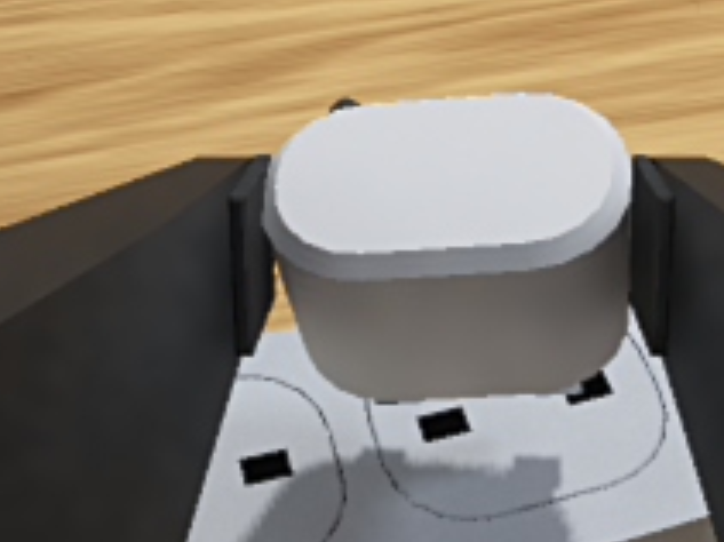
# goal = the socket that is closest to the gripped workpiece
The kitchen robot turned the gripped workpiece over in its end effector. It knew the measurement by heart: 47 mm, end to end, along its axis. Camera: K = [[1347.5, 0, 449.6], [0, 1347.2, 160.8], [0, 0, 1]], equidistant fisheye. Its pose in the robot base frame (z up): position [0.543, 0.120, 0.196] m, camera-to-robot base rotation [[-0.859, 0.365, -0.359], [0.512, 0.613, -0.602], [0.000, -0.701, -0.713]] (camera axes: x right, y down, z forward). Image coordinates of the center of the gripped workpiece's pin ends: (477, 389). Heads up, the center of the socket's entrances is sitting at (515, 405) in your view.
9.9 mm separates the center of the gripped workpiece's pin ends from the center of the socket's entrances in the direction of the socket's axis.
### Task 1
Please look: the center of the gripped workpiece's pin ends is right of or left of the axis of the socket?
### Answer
Left
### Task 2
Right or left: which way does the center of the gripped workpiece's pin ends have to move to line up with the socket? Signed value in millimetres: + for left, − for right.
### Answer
-5.5
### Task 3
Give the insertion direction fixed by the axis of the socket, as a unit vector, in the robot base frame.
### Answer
[0.00, 0.00, -1.00]
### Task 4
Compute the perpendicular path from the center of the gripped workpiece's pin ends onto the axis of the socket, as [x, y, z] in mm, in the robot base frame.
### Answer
[-6.9, -0.4, 0.0]
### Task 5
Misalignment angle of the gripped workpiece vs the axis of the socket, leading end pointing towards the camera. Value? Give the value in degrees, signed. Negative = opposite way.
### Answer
-4.0
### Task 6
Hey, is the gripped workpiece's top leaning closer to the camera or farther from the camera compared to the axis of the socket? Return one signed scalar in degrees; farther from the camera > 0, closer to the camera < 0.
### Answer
-4.0
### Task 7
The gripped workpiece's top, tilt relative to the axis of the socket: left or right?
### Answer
Left
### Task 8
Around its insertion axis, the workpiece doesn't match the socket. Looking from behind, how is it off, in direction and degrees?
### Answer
Clockwise by 16.9°
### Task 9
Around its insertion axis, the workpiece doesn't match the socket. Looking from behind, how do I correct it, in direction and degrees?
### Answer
Counter-clockwise by 16.9°
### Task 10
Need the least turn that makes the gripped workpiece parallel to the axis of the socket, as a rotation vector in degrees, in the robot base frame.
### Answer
[0, -7, 0]
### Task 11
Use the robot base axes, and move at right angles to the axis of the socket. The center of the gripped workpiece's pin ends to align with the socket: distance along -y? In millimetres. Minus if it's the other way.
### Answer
0.4
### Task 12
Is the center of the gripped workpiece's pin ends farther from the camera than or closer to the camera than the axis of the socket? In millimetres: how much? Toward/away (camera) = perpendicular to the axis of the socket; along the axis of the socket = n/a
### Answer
Closer, 4.2 mm
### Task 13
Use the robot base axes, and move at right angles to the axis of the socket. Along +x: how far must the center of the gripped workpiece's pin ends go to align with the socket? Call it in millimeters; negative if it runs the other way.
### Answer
-6.9
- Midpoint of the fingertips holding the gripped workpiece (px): (451, 227)
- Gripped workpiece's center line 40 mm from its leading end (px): (448, 208)
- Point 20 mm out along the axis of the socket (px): (521, 322)
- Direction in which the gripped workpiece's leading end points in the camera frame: [0.10, 0.65, 0.75]
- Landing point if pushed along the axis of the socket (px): (476, 428)
